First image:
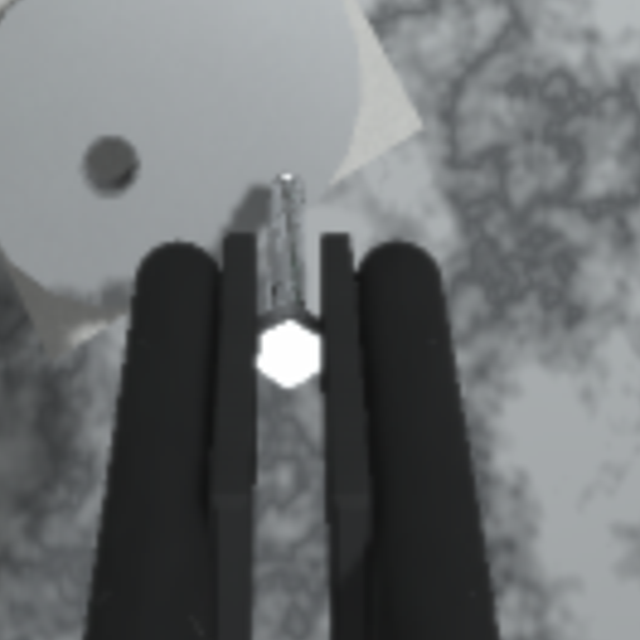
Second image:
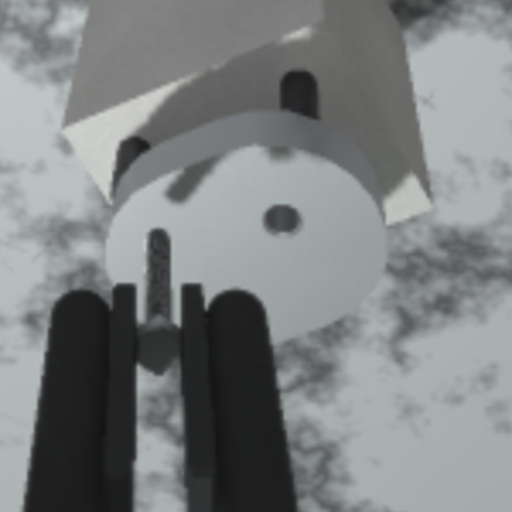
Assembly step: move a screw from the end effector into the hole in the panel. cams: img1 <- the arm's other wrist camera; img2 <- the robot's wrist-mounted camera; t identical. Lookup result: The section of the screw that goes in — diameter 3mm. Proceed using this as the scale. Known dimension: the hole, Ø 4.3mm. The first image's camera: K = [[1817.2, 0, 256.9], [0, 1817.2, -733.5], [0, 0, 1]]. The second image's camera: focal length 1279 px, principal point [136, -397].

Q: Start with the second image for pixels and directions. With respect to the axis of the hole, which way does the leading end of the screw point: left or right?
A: left
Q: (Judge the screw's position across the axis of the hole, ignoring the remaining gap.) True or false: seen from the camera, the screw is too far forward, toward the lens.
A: True
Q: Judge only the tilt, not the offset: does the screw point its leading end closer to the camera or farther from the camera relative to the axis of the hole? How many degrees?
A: farther, 17 deg
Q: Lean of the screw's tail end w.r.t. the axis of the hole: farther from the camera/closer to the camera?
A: closer
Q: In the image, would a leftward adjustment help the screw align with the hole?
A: No
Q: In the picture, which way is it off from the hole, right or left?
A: left
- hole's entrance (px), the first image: [110, 166]
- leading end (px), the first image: [287, 188]
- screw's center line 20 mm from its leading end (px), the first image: [288, 325]
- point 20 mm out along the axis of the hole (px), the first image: [108, 216]
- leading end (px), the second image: [157, 238]
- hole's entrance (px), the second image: [282, 221]
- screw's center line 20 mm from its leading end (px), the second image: [158, 333]
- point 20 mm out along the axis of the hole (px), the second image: [285, 357]
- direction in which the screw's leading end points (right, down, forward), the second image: [0.01, 0.00, 1.00]
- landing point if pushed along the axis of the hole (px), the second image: [161, 206]
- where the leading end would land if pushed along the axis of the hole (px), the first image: [282, 176]
